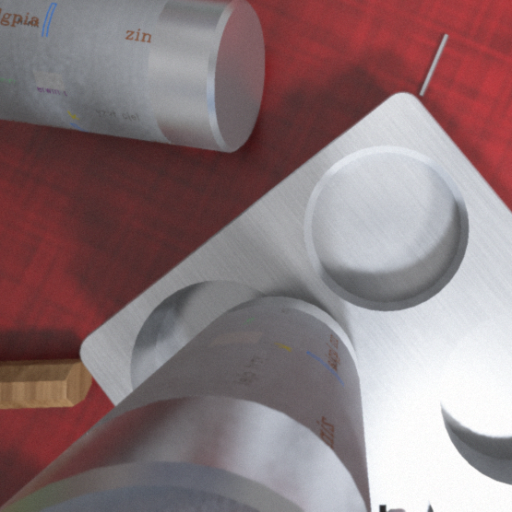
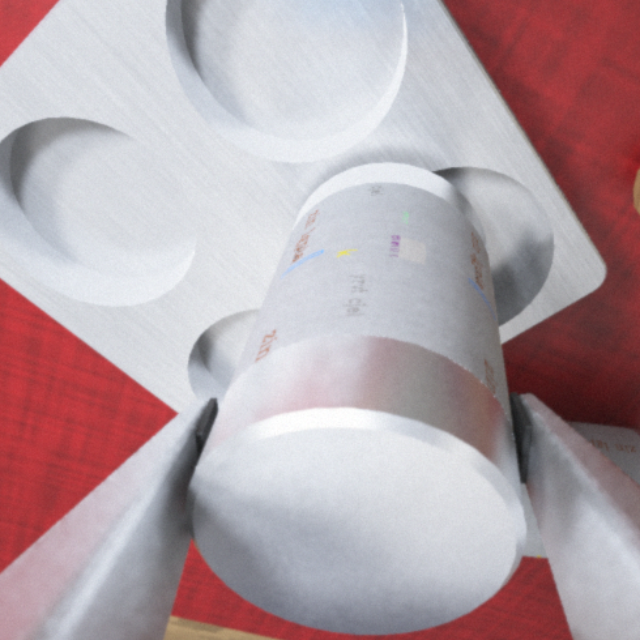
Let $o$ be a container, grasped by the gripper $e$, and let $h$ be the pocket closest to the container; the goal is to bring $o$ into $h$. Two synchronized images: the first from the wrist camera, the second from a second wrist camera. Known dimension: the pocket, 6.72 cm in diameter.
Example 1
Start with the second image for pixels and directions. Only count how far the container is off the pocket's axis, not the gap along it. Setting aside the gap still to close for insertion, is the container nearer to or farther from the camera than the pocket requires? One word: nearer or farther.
nearer
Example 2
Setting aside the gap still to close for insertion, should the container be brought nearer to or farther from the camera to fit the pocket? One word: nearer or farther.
farther
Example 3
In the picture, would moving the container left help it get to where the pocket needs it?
No
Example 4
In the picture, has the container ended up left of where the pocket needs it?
Yes
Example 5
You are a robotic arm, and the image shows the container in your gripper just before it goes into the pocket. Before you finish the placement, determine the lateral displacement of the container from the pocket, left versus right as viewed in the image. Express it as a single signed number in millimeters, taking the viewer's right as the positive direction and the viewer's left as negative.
-23 mm
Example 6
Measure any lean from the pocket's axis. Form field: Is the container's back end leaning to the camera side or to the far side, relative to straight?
The back end leans 2° to the camera side.
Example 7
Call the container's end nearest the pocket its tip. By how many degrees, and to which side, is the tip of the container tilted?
5° to the right
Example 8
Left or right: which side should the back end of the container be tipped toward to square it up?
Right
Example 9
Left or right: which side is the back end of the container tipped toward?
Left
